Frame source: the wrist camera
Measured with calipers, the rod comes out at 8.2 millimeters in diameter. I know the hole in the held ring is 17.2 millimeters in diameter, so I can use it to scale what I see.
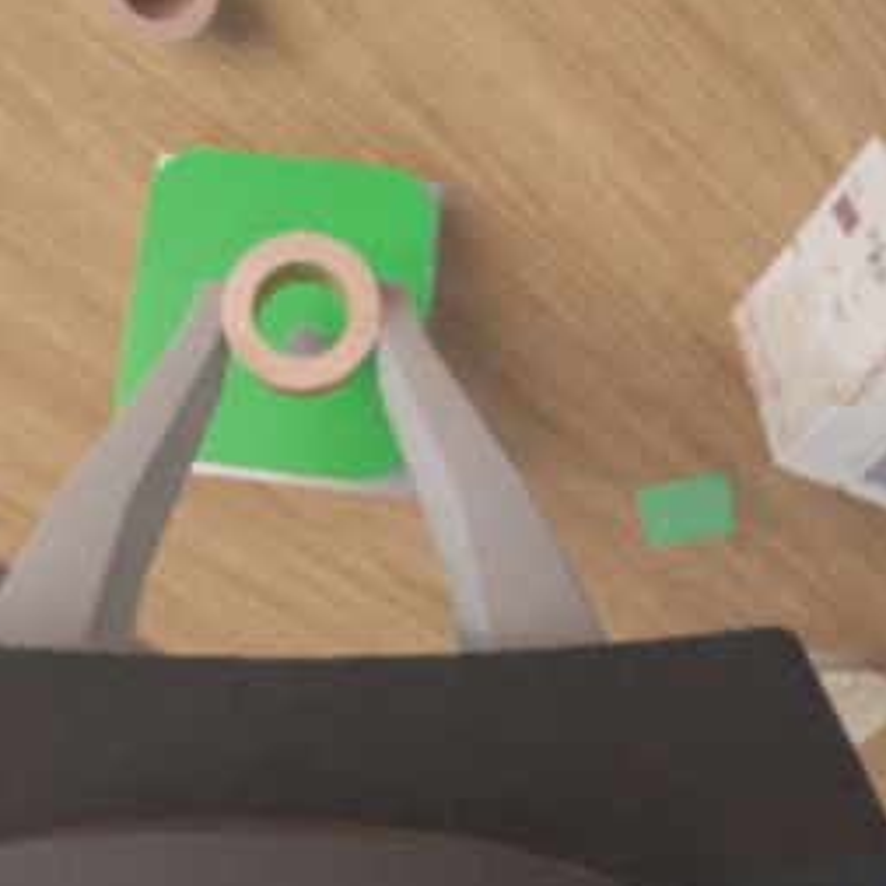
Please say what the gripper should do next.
It's lined up and straight, so guide it straight on.
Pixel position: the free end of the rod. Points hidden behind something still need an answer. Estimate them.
[305, 344]
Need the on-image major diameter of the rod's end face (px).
40 px
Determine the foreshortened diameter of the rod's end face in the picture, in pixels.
39 px
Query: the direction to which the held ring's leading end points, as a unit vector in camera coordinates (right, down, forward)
[0.01, 0.24, 0.97]
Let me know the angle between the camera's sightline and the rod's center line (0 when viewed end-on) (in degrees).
9.8°
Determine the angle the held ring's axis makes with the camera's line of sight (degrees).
10.8°
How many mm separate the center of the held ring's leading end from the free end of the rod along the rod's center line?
Can't tell exactly from nearly end-on: about 5 to 26 mm. A look from the side would help.
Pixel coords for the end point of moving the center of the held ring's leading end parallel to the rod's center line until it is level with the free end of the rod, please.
[305, 344]
